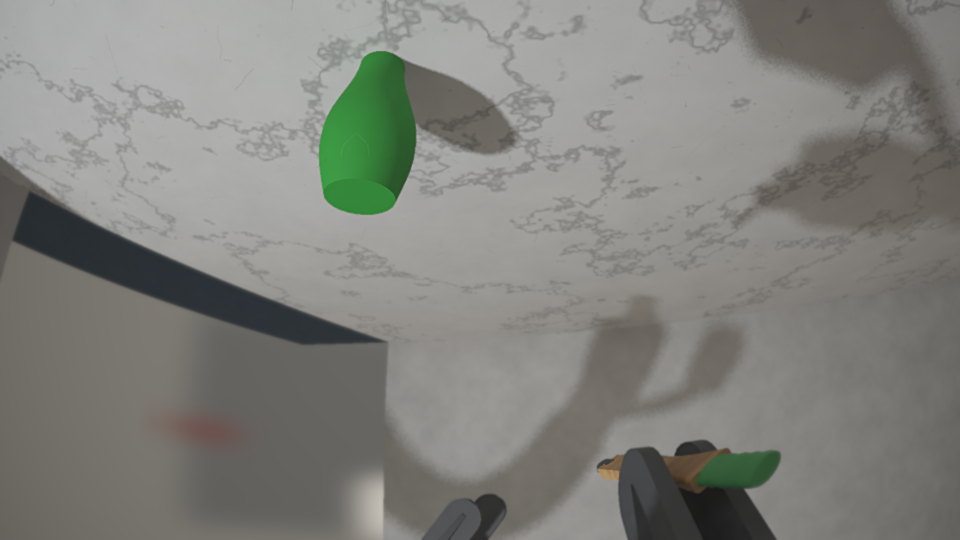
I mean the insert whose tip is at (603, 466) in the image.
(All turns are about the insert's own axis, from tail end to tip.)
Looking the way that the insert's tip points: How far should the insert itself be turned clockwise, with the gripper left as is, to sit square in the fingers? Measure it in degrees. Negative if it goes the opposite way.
30
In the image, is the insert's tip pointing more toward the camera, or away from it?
Away
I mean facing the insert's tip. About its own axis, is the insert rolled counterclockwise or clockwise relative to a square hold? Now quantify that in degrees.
30 degrees clockwise
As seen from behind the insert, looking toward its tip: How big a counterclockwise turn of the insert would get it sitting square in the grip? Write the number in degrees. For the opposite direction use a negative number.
-30
